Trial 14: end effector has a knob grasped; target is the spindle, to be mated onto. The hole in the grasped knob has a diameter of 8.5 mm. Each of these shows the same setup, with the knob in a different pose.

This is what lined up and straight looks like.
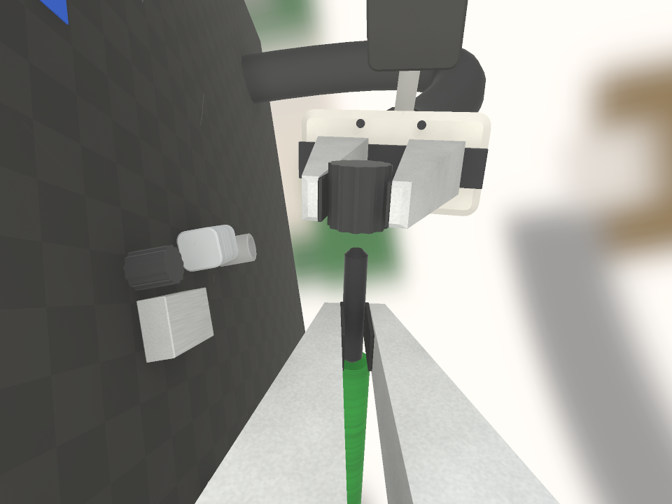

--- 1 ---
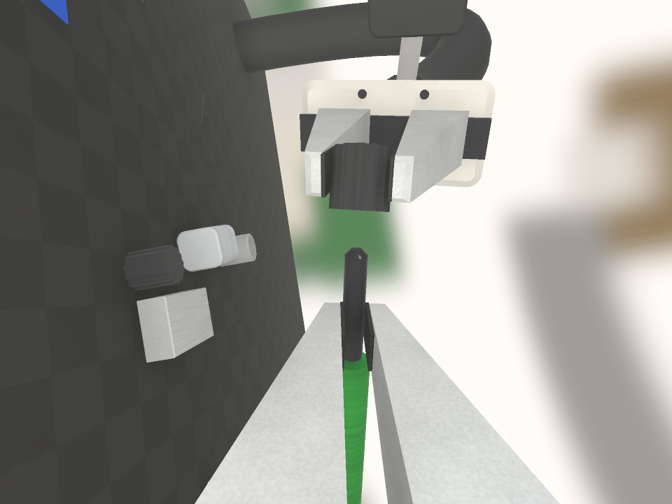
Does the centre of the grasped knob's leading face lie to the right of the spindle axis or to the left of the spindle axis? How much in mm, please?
right, 0.3 mm
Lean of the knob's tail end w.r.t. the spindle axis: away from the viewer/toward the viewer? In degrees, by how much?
away, 14°
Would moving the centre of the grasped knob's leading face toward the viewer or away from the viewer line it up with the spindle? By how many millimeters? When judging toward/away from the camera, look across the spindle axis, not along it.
toward, 1.7 mm
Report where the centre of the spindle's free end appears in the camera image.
[356, 249]

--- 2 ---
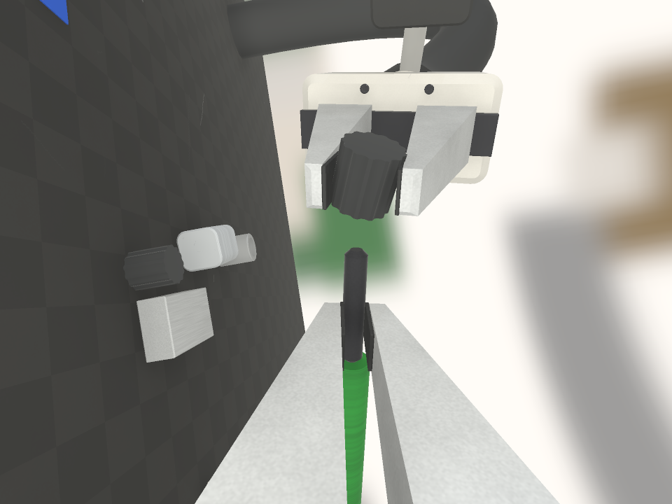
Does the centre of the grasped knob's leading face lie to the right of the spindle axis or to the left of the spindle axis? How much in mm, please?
right, 0.2 mm
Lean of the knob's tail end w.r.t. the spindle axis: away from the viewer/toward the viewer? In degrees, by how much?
toward, 18°
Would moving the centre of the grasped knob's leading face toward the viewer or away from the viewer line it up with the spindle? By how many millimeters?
toward, 1.7 mm
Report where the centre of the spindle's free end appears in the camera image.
[356, 249]

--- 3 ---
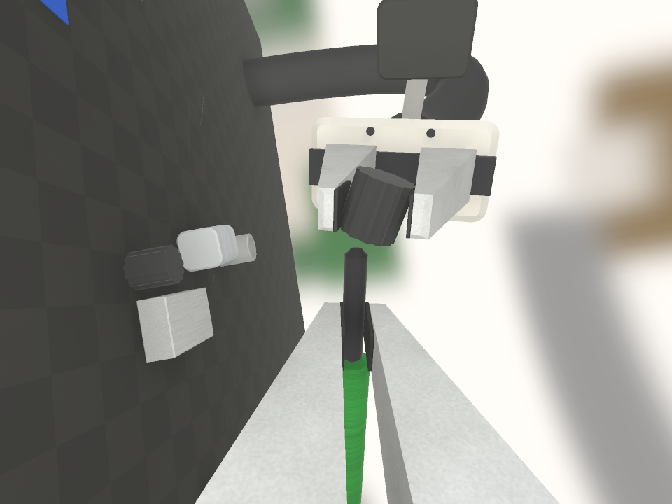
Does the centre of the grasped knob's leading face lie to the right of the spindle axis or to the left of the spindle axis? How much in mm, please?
right, 3.1 mm
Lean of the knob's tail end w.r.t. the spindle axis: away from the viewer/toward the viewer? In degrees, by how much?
toward, 3°
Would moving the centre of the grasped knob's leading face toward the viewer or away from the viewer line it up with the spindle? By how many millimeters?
toward, 3.0 mm
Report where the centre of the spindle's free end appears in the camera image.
[356, 249]

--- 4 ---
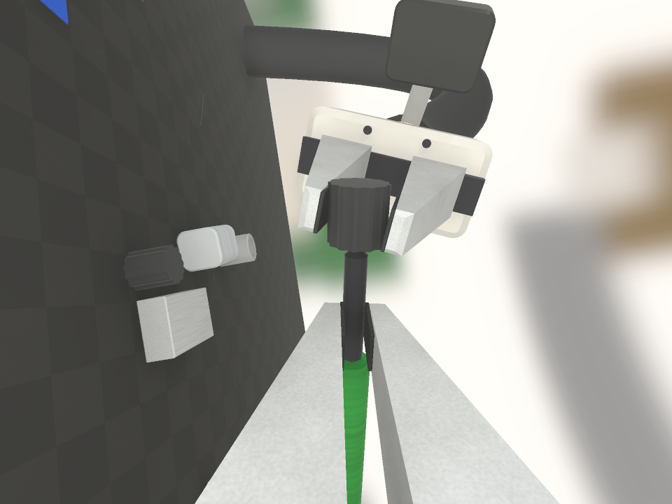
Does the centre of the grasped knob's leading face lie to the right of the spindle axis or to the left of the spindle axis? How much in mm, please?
0.0 mm
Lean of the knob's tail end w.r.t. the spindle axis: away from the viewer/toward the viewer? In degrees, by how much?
0°
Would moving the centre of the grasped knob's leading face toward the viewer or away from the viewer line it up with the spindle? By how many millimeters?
0.0 mm
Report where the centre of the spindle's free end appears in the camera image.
[356, 249]

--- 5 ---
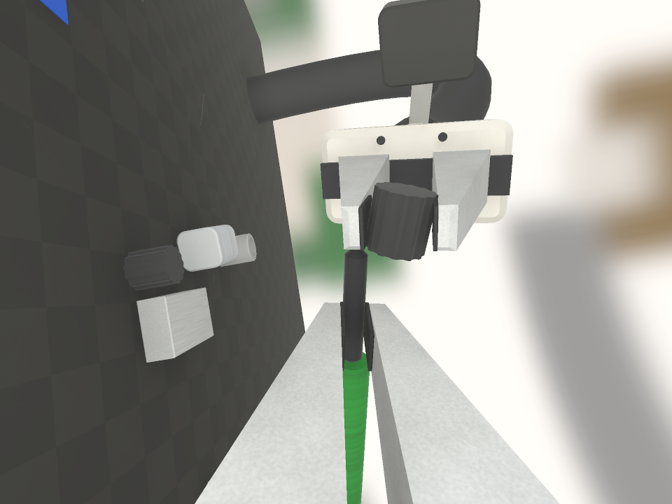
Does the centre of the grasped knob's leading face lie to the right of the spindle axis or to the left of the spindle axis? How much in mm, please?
right, 12.8 mm
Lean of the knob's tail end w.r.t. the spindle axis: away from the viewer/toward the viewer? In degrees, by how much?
toward, 1°
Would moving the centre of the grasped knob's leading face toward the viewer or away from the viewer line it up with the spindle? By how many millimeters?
away, 0.6 mm
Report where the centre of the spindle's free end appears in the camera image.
[356, 249]

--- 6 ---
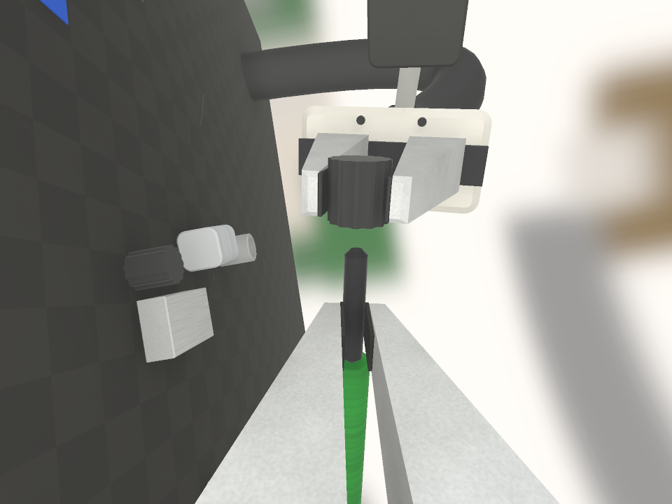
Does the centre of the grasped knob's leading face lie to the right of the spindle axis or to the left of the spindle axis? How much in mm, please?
0.0 mm
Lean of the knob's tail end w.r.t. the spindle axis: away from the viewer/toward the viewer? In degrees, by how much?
0°
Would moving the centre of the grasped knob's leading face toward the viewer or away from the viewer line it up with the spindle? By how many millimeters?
toward, 0.1 mm
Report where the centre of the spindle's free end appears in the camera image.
[356, 249]

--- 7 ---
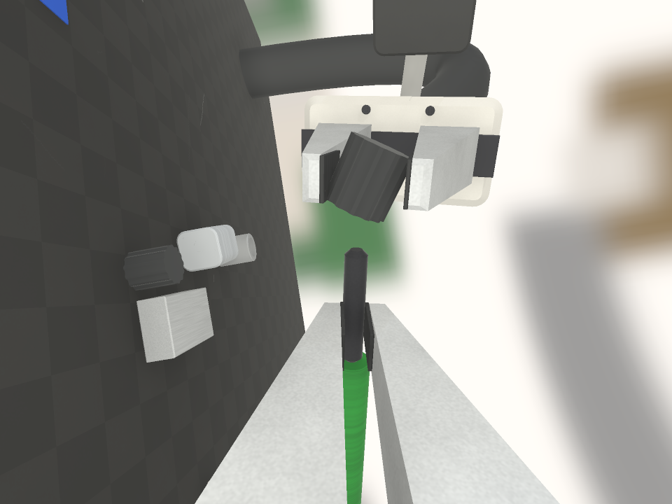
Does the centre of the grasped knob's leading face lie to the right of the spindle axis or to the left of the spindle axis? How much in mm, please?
left, 1.2 mm
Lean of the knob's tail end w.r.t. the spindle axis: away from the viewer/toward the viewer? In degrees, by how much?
toward, 1°
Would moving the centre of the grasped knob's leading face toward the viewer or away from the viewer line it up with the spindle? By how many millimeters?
away, 5.9 mm
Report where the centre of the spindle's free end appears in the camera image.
[356, 249]
